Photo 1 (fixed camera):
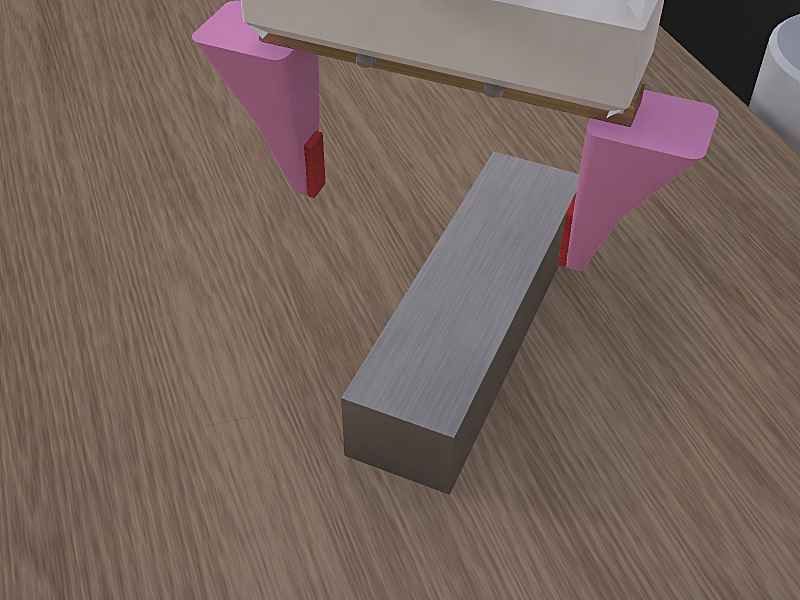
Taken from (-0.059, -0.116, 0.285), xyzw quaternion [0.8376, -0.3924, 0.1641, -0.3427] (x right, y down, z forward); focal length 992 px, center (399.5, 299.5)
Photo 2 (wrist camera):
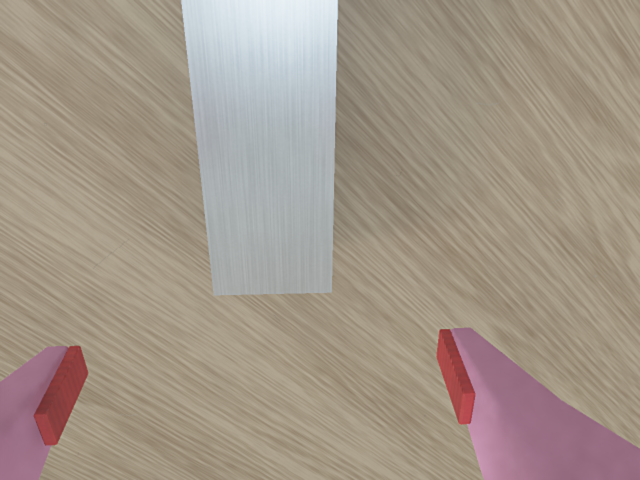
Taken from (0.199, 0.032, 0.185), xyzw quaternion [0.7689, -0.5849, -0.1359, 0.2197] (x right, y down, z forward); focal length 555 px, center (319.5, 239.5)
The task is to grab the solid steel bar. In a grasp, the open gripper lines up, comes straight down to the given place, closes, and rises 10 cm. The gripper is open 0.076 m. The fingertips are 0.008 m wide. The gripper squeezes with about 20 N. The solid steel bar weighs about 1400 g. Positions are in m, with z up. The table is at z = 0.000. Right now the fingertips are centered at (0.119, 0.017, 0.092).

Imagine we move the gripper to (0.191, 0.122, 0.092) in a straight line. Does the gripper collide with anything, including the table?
No
